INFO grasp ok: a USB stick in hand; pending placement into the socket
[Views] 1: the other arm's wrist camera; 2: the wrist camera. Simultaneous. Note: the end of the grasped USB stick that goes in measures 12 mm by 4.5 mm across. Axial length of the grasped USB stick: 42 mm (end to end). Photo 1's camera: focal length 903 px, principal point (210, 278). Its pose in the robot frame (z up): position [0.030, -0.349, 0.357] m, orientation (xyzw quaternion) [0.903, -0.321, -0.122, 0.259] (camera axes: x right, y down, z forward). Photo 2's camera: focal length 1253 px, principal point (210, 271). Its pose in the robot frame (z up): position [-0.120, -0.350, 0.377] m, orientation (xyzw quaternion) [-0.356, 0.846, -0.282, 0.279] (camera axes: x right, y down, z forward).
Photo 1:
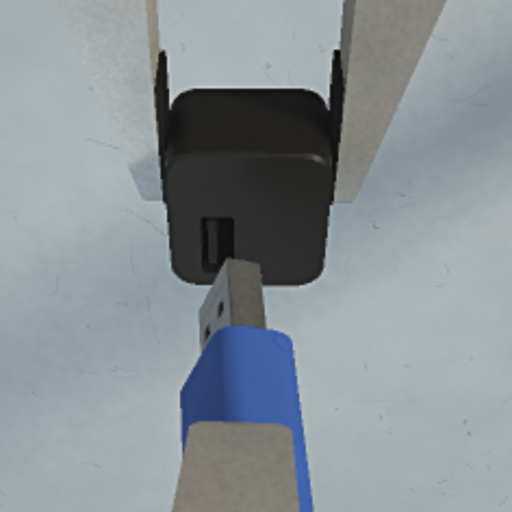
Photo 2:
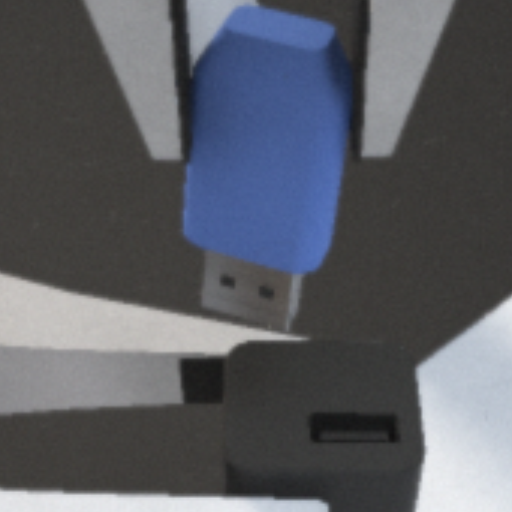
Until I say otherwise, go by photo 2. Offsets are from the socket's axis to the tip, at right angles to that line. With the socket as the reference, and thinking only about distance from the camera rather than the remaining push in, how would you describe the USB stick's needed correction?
Closer to the camera
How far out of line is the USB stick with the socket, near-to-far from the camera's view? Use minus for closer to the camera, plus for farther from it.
+1.2 mm
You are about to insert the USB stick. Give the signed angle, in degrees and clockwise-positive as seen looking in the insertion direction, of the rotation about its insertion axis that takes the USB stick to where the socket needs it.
-19°
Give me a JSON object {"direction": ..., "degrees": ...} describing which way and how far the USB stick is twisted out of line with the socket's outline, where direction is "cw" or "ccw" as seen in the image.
{"direction": "cw", "degrees": 19}
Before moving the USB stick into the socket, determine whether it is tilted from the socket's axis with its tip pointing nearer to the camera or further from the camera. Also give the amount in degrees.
5° nearer
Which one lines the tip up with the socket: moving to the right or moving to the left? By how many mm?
15.2 mm right
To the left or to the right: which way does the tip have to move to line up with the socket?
Right
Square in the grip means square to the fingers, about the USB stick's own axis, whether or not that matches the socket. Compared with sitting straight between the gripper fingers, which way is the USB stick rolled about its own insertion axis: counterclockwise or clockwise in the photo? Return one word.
clockwise
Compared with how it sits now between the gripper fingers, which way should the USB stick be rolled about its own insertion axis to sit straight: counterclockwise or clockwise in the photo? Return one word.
counterclockwise
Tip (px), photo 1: (228, 287)
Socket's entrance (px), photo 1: (217, 246)
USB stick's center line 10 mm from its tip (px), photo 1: (233, 351)
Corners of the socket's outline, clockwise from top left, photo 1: (199, 217), (234, 217), (234, 273), (202, 273)
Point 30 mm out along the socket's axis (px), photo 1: (211, 403)
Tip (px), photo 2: (249, 309)
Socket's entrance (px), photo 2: (354, 427)
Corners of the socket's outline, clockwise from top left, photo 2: (308, 412), (397, 413), (400, 443), (309, 442)
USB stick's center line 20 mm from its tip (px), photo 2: (262, 187)
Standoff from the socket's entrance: 22.2 mm
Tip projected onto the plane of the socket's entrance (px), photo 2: (248, 414)
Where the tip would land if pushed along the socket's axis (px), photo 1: (231, 174)
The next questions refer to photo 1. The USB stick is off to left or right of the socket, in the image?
Right
